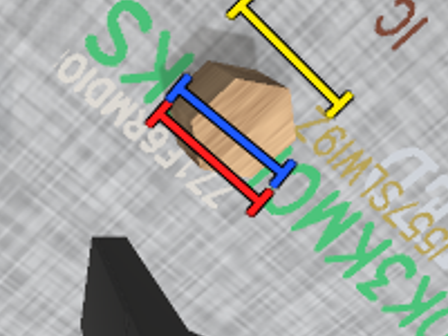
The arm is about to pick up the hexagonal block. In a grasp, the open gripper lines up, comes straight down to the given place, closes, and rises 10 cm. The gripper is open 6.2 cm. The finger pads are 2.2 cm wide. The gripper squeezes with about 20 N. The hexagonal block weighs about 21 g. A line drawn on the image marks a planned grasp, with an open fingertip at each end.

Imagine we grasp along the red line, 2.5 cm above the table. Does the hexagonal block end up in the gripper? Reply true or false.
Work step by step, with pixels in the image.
Open fingertips: [159, 113] and [259, 202]
Way in: clear.
The fingers overlap it by 0.4 cm from their tips.
Width at the pads: 3.7 cm
Once gripped, the pads press on it head-on.
Weight: about 21 g
Center of mass: [229, 118], 1.2 cm horizontally from the middle of where it's gripped
The pads can hold that.
Answer: true
